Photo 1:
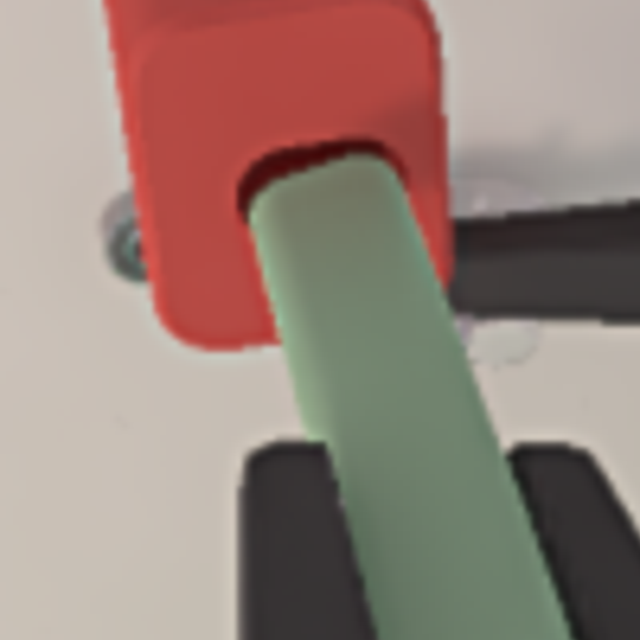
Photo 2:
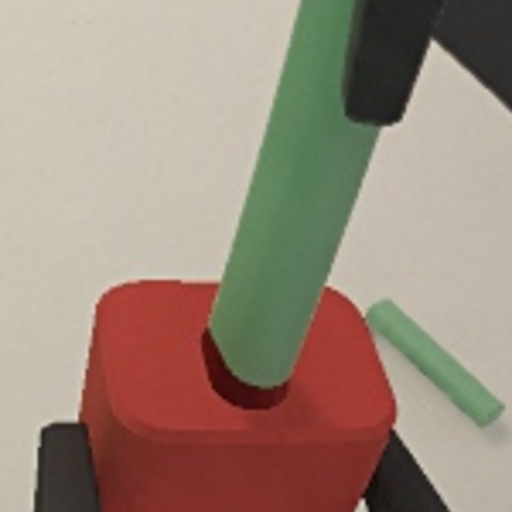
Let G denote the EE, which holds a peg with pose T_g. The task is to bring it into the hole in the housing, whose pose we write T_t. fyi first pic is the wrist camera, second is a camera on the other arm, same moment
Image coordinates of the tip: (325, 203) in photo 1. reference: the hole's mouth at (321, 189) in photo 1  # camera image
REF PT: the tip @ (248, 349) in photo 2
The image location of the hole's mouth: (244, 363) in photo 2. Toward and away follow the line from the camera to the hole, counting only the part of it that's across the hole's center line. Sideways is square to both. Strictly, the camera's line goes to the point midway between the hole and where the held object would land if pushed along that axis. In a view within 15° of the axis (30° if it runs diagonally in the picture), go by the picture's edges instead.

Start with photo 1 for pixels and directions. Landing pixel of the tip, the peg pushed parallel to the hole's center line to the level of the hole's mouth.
(320, 189)
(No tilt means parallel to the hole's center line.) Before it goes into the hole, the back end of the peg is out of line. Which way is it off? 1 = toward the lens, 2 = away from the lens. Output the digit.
1
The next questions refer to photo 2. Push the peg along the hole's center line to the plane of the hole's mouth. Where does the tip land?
(244, 363)
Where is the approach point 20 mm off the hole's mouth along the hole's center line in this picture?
(277, 242)
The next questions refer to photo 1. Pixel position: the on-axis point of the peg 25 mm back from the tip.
(374, 354)
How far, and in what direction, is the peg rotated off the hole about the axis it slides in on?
10 degrees counterclockwise
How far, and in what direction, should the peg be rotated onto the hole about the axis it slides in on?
10 degrees clockwise
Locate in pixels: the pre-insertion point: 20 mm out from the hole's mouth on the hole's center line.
(359, 314)
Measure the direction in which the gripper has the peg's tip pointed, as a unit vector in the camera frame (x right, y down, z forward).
[0.02, -0.52, 0.85]
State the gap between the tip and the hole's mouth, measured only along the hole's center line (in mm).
2.5
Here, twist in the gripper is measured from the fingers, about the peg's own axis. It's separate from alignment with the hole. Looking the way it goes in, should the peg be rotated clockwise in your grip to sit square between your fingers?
Yes
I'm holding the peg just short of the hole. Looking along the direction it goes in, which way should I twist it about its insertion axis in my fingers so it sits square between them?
Clockwise
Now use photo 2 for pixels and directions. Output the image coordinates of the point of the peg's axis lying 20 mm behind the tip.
(290, 226)
